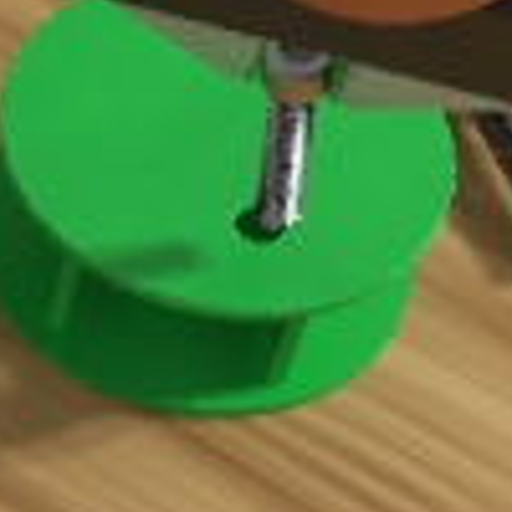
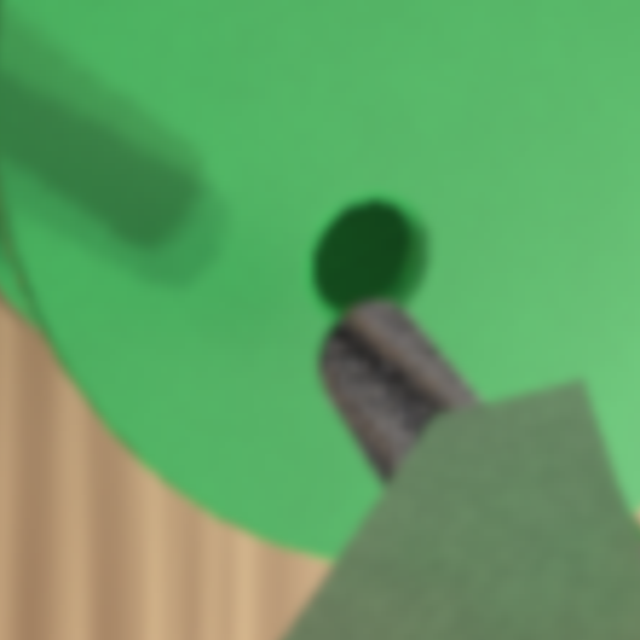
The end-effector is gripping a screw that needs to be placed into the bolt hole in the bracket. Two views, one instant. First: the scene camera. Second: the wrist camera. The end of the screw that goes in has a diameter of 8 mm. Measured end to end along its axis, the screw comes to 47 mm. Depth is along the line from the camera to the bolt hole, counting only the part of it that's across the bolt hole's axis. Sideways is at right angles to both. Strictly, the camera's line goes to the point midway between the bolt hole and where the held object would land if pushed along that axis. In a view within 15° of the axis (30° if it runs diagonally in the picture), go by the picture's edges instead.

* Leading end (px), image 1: (276, 212)
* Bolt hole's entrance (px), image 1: (259, 222)
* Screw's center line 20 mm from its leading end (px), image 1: (286, 146)
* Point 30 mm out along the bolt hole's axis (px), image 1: (299, 107)
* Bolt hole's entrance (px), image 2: (369, 260)
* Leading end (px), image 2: (370, 357)
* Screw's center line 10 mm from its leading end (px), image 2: (406, 406)
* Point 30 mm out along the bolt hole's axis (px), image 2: (569, 415)
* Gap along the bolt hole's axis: 8.3 mm
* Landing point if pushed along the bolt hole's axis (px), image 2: (324, 316)
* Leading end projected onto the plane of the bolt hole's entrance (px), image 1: (266, 243)

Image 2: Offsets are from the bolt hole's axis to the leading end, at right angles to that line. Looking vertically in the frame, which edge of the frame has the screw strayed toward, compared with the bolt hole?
The bottom edge

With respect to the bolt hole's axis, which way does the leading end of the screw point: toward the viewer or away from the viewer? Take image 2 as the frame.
Away

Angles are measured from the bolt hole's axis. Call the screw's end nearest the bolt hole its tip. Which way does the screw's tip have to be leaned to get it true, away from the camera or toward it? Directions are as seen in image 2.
Toward
